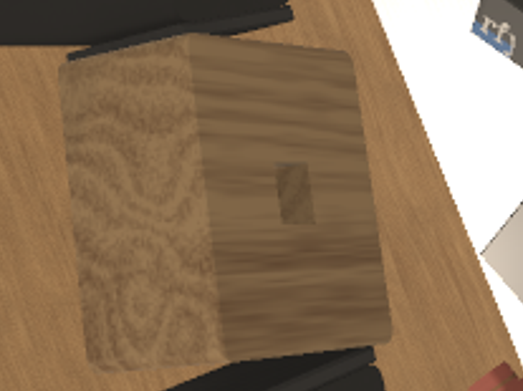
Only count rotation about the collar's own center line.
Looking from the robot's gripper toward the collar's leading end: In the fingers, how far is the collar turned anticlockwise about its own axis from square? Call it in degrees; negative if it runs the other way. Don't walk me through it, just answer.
10
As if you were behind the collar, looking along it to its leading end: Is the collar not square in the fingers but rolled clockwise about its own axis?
no
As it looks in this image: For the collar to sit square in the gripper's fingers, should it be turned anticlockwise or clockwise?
anticlockwise
